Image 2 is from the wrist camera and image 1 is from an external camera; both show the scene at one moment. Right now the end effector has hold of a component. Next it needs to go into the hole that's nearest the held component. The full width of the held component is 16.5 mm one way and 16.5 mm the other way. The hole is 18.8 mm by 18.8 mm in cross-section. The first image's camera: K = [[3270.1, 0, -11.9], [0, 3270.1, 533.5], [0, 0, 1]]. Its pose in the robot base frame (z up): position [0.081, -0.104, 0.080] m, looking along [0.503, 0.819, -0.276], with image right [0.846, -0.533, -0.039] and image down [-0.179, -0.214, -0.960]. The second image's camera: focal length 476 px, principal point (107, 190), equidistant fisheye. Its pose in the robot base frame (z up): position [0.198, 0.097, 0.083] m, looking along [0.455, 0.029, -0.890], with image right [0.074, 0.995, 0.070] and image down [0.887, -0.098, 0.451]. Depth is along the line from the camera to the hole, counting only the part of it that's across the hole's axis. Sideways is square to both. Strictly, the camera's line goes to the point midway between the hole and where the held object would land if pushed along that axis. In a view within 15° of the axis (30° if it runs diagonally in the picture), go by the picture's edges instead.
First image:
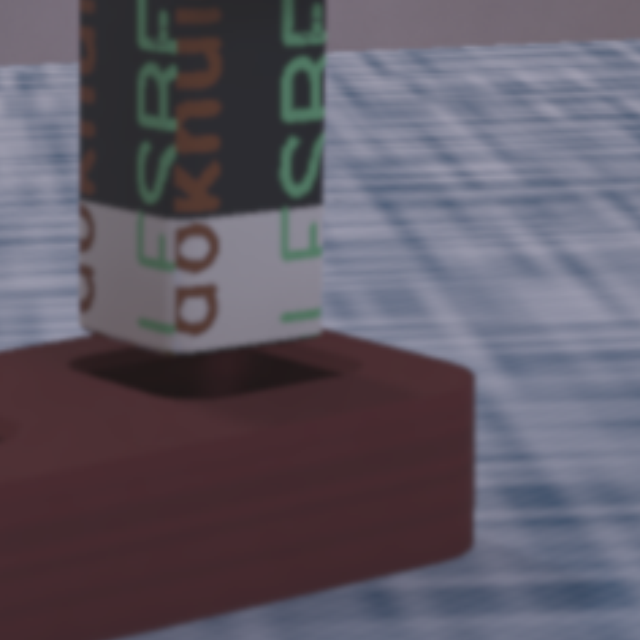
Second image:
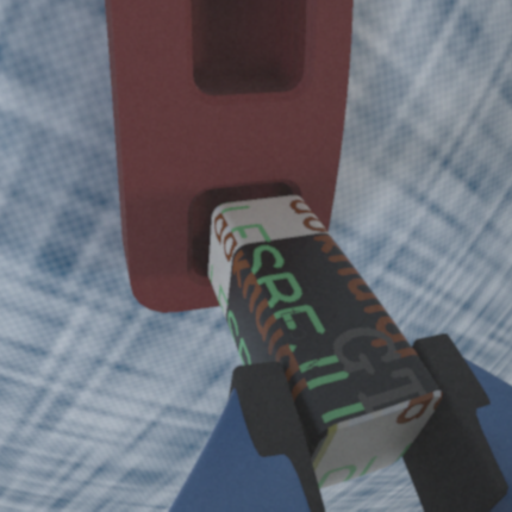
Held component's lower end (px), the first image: (198, 332)
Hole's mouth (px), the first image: (214, 364)
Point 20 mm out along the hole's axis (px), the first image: (209, 137)
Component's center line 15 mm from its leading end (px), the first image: (200, 161)
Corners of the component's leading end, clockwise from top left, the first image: (74, 328), (218, 309), (325, 336), (177, 356)
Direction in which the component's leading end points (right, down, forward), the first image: [0.01, 0.97, 0.25]
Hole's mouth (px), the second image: (244, 235)
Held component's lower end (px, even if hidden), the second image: (255, 239)
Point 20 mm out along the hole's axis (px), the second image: (285, 307)
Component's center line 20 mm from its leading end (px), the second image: (299, 318)
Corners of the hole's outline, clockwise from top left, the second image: (195, 193), (298, 183), (285, 270), (192, 283)
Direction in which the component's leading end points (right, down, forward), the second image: [-0.08, -0.49, 0.87]
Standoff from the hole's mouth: 3 mm
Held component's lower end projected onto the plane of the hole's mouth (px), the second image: (249, 230)
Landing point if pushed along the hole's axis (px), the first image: (199, 364)
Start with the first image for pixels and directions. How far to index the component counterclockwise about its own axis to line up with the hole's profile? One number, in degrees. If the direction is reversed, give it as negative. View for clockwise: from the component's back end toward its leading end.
0
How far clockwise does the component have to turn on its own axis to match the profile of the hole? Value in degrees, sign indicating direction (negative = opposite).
0
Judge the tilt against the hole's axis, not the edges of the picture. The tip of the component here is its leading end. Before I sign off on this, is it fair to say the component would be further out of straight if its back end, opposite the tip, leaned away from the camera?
Yes
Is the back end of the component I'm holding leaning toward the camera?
No.
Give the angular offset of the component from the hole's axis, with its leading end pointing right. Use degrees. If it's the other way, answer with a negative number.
-2
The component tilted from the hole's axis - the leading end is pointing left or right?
Left
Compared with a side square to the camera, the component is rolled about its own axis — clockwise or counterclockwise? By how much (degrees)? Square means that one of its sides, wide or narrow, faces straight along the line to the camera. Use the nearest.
Counterclockwise, 36 degrees
